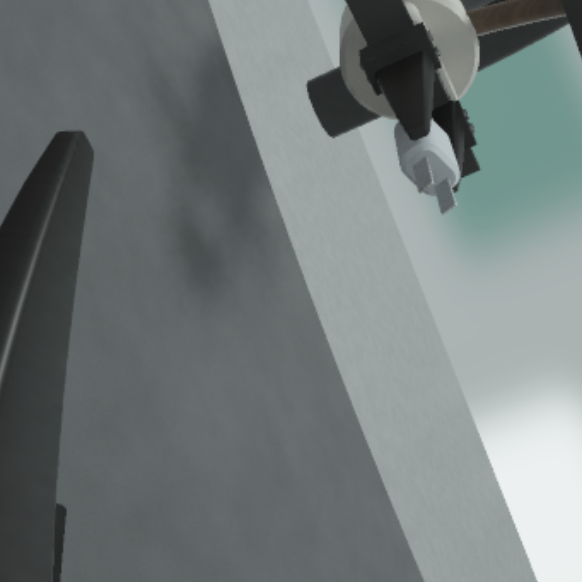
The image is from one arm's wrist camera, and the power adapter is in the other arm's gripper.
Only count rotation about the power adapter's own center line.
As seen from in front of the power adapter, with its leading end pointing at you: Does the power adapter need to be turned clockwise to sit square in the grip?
yes

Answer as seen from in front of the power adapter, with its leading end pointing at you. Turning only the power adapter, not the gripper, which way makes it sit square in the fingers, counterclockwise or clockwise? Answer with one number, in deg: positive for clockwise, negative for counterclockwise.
17

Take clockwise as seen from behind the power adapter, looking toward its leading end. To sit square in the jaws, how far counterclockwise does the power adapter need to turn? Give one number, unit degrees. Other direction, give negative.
17
